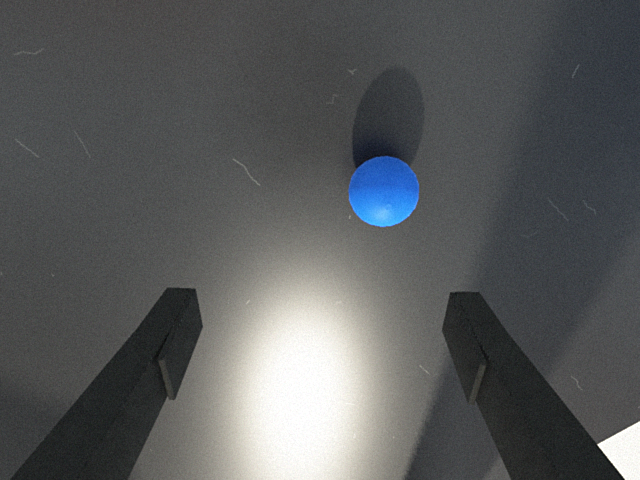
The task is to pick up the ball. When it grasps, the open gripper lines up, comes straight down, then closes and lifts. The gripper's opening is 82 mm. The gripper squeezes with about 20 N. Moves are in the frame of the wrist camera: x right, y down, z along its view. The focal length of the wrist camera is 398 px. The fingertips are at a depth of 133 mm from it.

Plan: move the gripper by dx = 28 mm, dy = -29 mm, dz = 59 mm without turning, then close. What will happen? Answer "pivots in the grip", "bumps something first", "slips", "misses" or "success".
slips

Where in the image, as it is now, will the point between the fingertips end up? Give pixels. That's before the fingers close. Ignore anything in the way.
(380, 227)

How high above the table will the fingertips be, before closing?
20 mm
